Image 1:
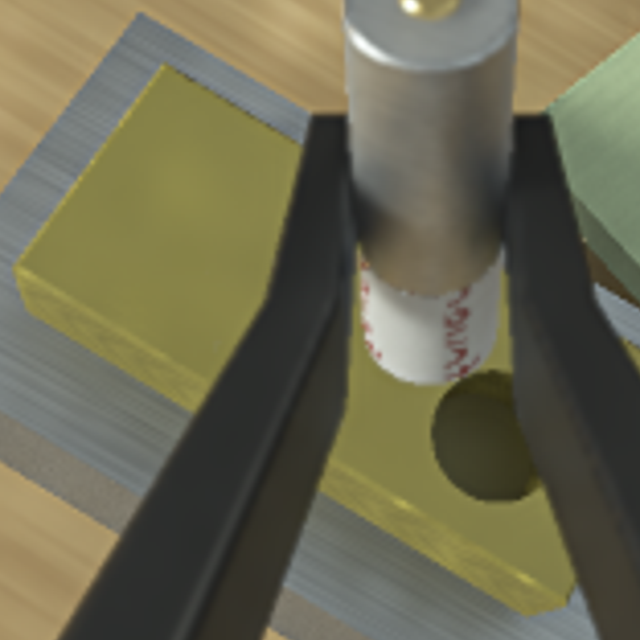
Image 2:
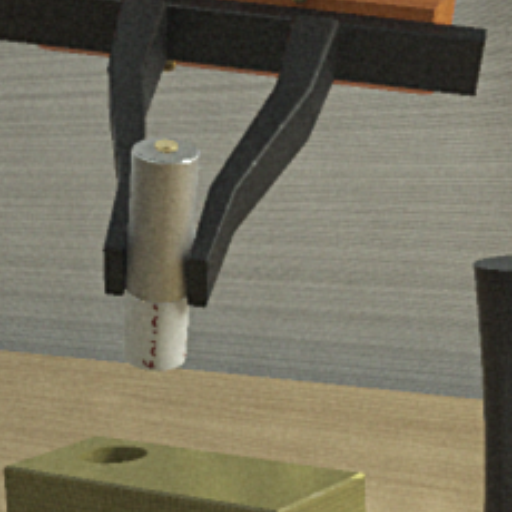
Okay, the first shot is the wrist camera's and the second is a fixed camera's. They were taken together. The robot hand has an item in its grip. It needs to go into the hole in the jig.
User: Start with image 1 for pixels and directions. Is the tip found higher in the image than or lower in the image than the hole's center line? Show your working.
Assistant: Tip at (430, 327), hole at (496, 435)
Gap along the axis ≈ 24.7 mm
Pushed straight in, it lands at (397, 376)
Its miss has a component of 56.2 px toward the top of the picture
Scale that way ≈ 8.11 px/mm
Offset = 56.2 / 8.11 = 6.9 mm
=> Higher

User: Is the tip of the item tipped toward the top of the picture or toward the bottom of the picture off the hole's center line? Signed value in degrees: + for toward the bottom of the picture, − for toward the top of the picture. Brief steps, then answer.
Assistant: Tip at (430, 327)
30 mm back along its center line: (430, 154)
If it were straight, that would be at (487, 244)
The difference has a component of 93.7 px toward the top of the picture
At about 10.55 px/mm, that's 93.7 / 10.55 = 8.9 mm
Its rear end leans asin(8.9 / 30) = 17° that way, so its tip points toward the bottom of the picture
=> 17

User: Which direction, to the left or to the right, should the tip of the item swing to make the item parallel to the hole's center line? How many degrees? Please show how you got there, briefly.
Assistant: Tip at (430, 327)
30 mm back along its center line: (430, 154)
If it were straight, that would be at (487, 244)
The difference has a component of 52.9 px to the left
At about 10.99 px/mm, that's 52.9 / 10.99 = 4.8 mm
Its rear end leans asin(4.8 / 30) = 9° that way, so its tip points to the right
=> Left, 9°

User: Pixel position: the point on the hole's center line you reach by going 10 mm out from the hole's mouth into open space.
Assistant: (514, 420)

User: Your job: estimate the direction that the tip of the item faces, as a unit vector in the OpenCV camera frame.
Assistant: [0.00, 0.63, 0.78]

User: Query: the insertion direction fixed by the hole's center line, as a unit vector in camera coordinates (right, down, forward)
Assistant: [-0.17, 0.36, 0.92]

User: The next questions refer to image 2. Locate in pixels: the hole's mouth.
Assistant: (113, 454)

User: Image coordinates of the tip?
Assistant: (153, 356)

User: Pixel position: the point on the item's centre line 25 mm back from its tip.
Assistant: (159, 257)

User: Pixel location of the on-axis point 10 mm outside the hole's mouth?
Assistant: (110, 413)

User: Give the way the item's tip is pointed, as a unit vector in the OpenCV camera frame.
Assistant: [-0.06, 0.85, 0.53]

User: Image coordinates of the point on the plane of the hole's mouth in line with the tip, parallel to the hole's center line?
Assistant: (160, 461)
